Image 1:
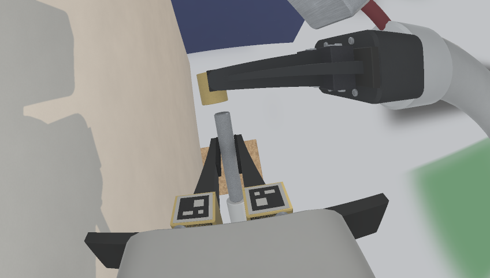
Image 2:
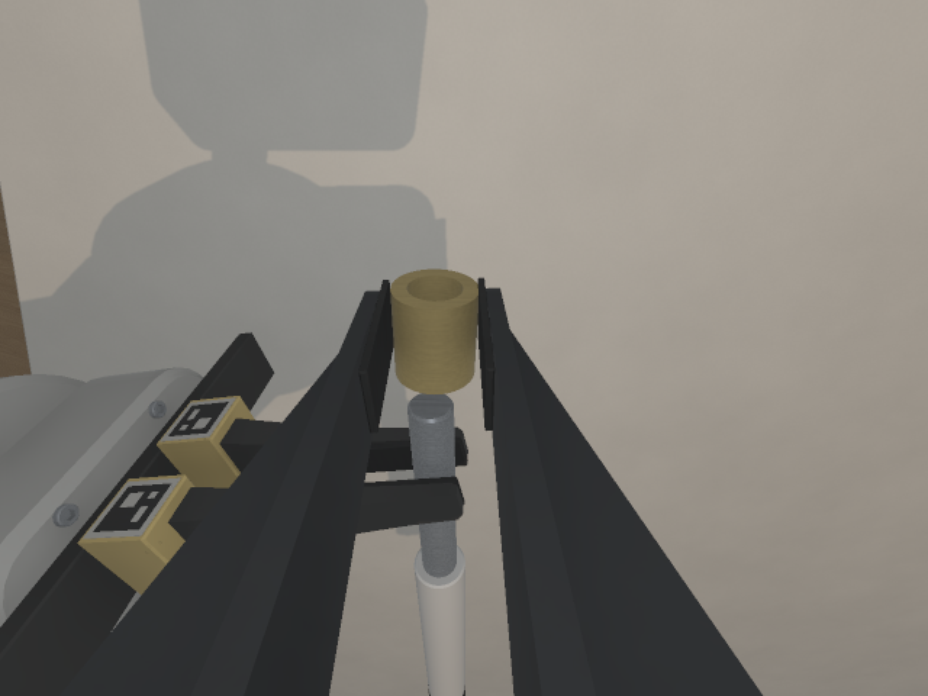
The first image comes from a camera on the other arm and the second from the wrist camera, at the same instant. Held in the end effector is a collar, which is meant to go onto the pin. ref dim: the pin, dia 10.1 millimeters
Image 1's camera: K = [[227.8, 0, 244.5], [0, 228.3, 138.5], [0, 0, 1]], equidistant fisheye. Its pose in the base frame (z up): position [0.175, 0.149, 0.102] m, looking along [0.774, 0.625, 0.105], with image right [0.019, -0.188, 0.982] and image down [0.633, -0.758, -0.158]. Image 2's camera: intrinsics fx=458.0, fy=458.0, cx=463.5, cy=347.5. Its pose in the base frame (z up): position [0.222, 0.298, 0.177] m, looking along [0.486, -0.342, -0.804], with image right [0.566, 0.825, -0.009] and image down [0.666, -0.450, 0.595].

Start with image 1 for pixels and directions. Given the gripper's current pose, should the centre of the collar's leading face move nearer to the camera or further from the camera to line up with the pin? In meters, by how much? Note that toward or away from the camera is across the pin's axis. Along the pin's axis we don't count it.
nearer, 0.0011 m
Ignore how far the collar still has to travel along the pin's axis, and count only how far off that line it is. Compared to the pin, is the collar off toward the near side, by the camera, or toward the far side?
Toward the far side, 1.1 mm.
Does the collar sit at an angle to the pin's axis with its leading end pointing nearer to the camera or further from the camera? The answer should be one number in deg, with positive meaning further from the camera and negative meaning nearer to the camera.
-2
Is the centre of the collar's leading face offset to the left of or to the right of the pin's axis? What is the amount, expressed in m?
left, 0.0031 m
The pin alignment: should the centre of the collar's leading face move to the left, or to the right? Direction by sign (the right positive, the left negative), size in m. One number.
0.0031
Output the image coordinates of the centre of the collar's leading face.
(215, 102)
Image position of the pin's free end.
(221, 112)
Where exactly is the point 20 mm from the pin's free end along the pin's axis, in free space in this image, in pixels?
(216, 81)
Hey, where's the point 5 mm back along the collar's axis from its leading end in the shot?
(213, 94)
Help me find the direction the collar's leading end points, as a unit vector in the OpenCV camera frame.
[0.17, 0.95, 0.26]
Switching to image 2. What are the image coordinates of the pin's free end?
(430, 404)
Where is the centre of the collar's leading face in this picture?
(435, 370)
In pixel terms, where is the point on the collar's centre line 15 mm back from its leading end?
(435, 308)
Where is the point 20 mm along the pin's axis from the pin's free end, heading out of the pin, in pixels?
(426, 326)
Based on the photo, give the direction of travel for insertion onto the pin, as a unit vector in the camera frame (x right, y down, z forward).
[0.00, 0.81, 0.58]
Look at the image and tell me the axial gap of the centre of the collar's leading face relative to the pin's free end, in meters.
0.0070 m
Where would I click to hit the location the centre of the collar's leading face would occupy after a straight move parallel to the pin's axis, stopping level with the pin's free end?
(436, 395)
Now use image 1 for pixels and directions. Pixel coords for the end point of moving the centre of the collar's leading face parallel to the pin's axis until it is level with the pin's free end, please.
(216, 113)
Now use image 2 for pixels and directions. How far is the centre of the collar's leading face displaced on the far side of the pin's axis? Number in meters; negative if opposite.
0.0030
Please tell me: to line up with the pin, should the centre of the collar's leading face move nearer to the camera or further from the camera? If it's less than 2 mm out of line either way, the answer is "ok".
nearer
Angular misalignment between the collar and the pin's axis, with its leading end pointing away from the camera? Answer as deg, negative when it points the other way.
-1
